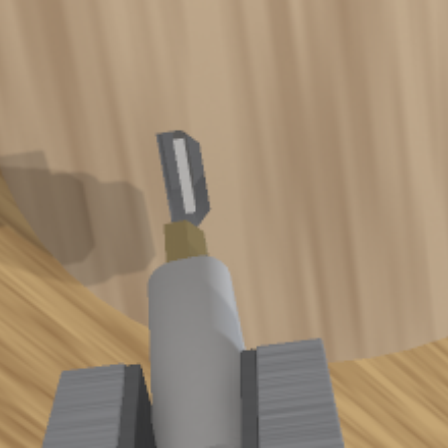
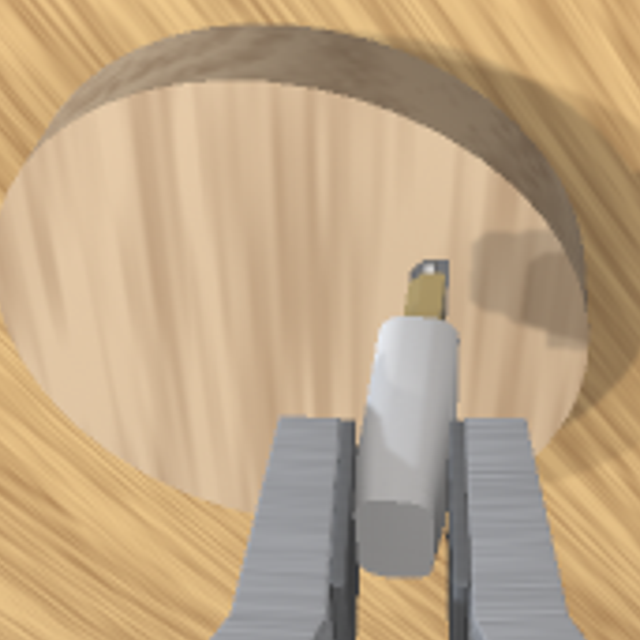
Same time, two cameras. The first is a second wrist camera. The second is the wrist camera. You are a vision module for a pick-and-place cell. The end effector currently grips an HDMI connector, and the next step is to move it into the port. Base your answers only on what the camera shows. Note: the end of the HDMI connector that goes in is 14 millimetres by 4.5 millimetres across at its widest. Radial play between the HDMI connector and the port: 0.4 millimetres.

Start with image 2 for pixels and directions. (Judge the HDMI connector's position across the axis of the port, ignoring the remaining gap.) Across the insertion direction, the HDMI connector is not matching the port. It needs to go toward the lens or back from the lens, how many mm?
Back from the lens, 6 mm.
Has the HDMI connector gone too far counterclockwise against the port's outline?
Yes
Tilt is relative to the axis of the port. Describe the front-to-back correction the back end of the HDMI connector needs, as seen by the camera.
Leaning toward the camera
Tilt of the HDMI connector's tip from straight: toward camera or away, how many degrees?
Toward, 2°
